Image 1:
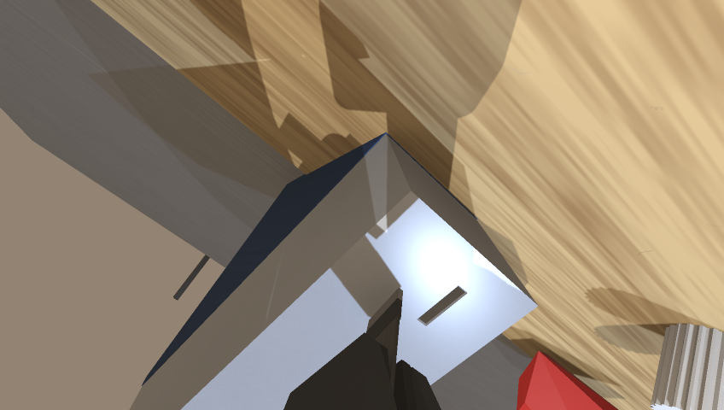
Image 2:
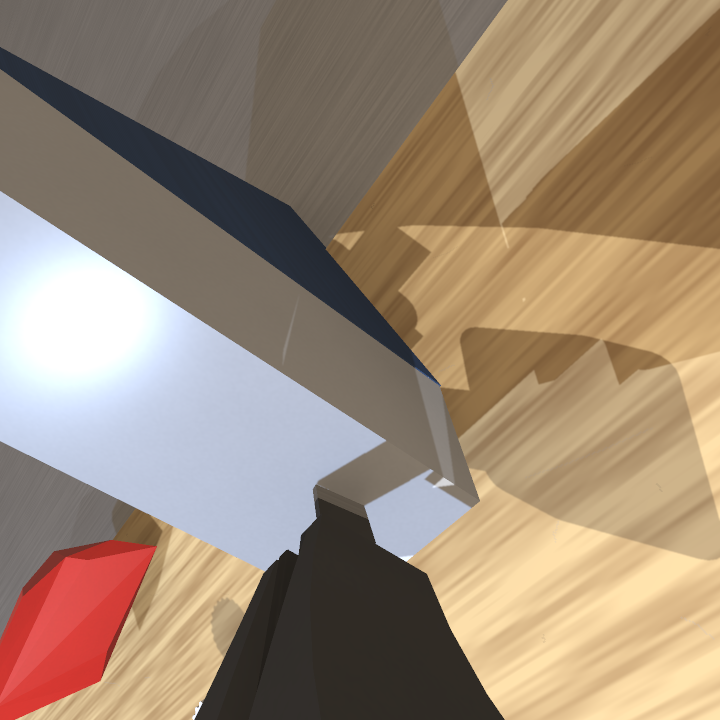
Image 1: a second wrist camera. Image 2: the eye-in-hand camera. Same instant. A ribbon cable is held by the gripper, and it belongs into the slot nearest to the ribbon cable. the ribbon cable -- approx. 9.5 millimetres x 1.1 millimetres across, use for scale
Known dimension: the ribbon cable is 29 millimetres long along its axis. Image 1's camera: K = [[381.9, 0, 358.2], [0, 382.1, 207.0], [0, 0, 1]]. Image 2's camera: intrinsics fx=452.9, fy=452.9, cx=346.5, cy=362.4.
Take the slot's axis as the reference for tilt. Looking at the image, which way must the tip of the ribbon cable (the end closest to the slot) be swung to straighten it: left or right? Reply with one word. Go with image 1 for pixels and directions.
left
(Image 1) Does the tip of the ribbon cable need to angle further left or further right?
Further left
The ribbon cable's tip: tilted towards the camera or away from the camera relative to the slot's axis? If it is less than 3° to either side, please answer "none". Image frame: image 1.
Away
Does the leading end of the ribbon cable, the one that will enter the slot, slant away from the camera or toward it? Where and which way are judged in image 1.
away
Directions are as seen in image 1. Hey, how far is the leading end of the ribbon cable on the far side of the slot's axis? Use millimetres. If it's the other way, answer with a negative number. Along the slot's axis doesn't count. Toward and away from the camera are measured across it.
-4.2
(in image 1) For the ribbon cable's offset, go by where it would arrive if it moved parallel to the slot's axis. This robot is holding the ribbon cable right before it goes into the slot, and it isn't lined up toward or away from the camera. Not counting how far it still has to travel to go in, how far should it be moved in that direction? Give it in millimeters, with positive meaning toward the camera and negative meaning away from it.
-4.2 mm
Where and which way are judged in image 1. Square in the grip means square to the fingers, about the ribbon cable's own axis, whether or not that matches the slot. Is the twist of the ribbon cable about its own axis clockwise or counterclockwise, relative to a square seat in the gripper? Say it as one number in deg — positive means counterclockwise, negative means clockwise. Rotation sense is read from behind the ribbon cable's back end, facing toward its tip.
7
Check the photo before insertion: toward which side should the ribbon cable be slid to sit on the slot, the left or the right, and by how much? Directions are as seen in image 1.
The right, 10.7 mm
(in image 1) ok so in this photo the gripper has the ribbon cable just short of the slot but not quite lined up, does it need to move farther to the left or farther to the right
farther to the right
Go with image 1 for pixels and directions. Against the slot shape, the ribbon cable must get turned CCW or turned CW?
CW
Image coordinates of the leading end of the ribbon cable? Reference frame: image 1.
(385, 305)
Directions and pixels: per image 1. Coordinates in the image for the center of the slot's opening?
(441, 306)
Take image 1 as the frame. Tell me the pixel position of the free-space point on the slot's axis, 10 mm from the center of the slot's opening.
(455, 343)
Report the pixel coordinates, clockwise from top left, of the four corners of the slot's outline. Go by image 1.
(418, 319), (458, 287), (465, 293), (426, 324)
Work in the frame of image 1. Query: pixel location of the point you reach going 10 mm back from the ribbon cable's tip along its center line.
(381, 335)
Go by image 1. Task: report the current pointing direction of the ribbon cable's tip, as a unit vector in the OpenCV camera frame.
[0.15, -0.27, 0.95]
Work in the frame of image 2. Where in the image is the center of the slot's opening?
(338, 542)
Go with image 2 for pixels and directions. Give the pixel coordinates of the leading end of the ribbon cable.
(338, 497)
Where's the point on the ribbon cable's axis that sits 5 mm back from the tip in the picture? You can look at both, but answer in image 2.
(342, 514)
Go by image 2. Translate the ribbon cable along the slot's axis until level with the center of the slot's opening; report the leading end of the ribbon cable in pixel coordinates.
(338, 494)
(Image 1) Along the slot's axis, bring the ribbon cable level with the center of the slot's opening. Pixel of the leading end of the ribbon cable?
(385, 303)
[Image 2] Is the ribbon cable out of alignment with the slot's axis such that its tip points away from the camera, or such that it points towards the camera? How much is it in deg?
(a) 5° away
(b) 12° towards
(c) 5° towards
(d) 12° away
d
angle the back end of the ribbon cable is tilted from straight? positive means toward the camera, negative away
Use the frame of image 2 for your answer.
+12°
